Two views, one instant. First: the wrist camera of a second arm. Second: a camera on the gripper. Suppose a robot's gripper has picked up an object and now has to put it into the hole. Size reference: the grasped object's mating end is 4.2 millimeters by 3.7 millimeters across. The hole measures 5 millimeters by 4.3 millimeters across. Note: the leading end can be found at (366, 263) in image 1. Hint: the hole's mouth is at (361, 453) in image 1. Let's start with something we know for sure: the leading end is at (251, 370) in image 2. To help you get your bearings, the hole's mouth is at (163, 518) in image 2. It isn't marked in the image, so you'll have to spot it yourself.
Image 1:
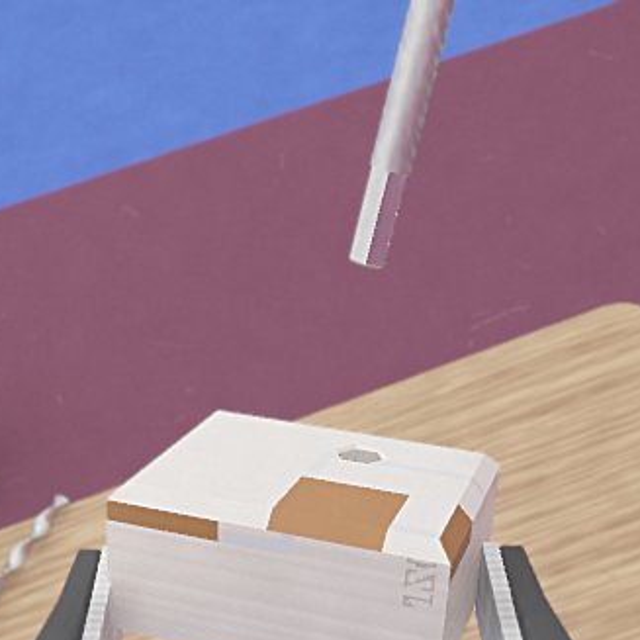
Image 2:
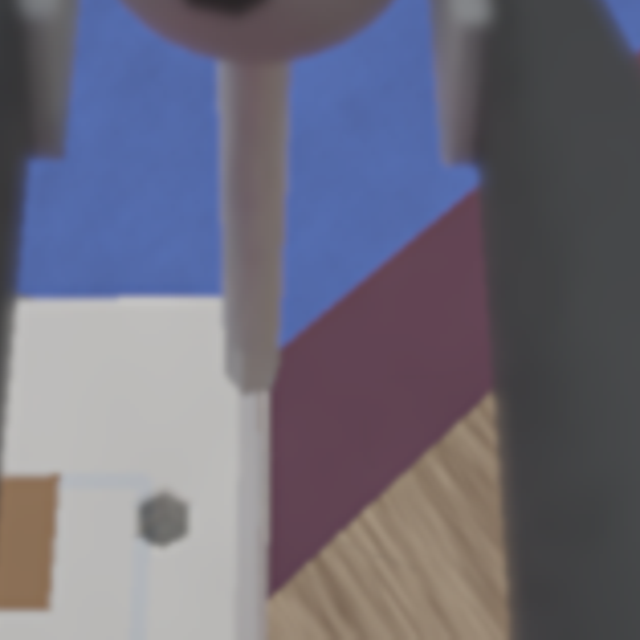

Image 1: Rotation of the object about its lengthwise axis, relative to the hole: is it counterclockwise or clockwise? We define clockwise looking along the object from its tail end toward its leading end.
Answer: clockwise

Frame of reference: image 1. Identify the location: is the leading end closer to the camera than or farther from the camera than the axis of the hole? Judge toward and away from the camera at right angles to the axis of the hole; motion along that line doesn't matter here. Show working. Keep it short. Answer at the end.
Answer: Image 1: leading end at (366, 263), hole at (361, 453)
Image 2: leading end at (251, 370), hole at (163, 518)
Let g be the gap along the axis, d the offset away from image 1's camera, and s the offset to the right in image 1
s ≈ -1.0 mm
In image 1 it looks 20.5 mm out along the axis: 0.93 g + 0.36 d = 20.5
In image 2 it looks 8.7 mm across the axis (right is positive): 1.0 d + 0.03 s = 8.7
Solving: g = 18.7 mm, d = 8.7 mm
=> farther

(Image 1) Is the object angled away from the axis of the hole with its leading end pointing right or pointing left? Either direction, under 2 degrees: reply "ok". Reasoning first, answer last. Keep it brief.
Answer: Leading end at (366, 263)
20 mm back along its center line: (415, 69)
If it were straight, that would be at (381, 65)
The difference has a component of 34.4 px right
At about 9.97 px/mm, that's 34.4 / 9.97 = 3.5 mm
Its tail end leans asin(3.5 / 20) = 10° that way, so its leading end points left
=> left
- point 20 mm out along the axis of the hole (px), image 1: (375, 267)
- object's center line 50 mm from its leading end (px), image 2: (254, 94)
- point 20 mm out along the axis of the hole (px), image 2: (140, 400)
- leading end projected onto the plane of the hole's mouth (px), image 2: (265, 480)
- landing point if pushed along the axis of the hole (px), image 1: (354, 425)

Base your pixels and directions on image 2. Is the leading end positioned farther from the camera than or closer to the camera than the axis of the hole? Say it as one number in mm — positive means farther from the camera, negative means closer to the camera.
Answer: +1.6

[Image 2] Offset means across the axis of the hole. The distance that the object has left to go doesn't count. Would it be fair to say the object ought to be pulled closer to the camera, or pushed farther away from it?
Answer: pulled
